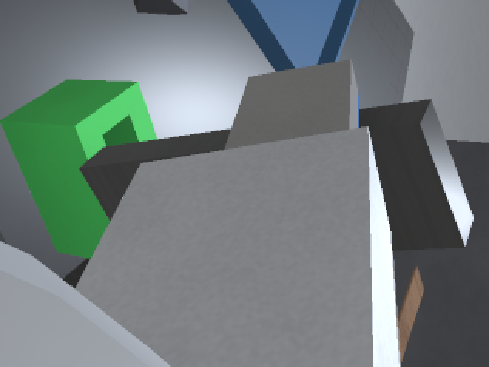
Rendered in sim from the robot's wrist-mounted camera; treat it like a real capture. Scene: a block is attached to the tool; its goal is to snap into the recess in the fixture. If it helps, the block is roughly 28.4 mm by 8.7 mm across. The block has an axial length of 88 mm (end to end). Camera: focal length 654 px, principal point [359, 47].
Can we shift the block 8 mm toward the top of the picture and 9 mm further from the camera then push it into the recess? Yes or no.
No. Swing the block's back end 9° toward the bottom of the picture and 5° further from the camera, pivoting on its leading end. Roll it 2° clockwise, as seen from its back end. Then make that move, and guide it straight in.
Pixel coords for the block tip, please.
[118, 204]
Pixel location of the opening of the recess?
[133, 172]
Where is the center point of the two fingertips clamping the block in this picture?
[325, 170]
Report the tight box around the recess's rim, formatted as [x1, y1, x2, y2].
[102, 114, 161, 230]
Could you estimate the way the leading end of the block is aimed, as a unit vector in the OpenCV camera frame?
[-0.88, 0.17, 0.44]
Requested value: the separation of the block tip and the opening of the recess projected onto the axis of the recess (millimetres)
5 mm
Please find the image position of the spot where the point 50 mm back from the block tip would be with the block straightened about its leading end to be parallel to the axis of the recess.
[292, 227]
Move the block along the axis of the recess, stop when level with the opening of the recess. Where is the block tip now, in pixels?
[102, 202]
